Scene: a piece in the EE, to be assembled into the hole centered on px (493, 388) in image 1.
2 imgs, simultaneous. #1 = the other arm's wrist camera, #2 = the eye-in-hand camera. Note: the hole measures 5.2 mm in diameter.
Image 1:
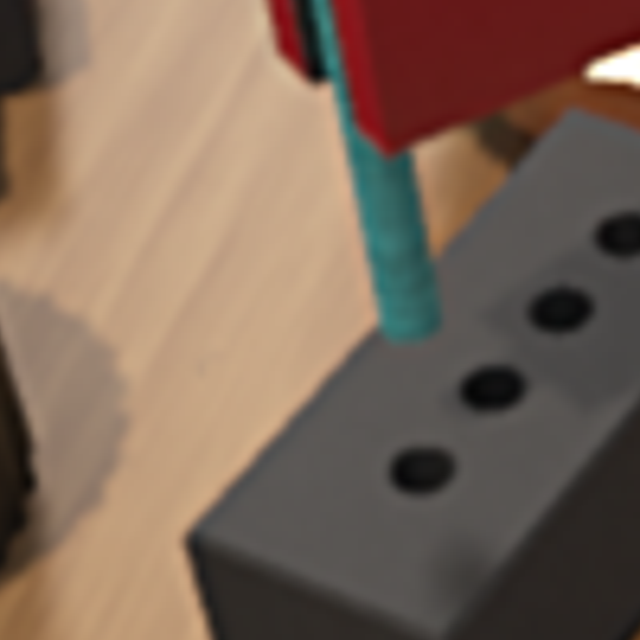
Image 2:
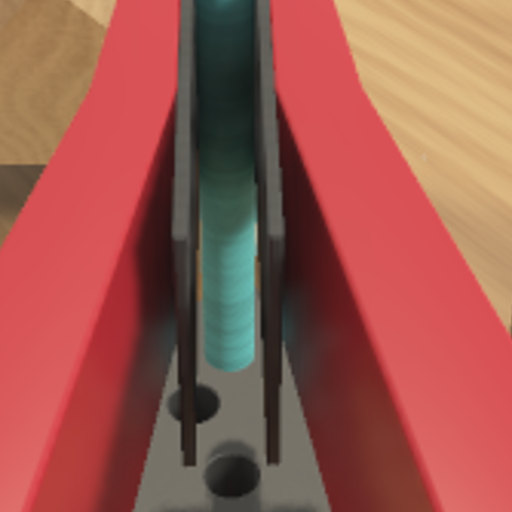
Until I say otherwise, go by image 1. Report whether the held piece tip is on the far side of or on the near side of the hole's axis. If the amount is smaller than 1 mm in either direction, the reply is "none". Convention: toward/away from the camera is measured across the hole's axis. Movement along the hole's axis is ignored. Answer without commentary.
near side
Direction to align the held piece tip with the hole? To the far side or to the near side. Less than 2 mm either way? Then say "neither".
far side
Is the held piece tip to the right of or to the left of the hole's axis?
left
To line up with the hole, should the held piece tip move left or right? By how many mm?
5.3 mm right
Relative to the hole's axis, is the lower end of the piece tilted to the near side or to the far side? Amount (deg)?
0.0°
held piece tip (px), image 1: [411, 321]
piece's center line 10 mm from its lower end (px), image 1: [392, 219]
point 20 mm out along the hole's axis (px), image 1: [460, 191]
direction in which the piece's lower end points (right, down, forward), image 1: [0.06, 0.59, 0.80]
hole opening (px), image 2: [231, 475]
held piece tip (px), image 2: [229, 352]
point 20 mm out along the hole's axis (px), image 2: [229, 329]
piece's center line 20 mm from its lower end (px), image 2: [227, 192]
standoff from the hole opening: 10.8 mm
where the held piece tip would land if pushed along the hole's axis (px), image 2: [230, 427]
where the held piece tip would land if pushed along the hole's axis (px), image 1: [430, 423]
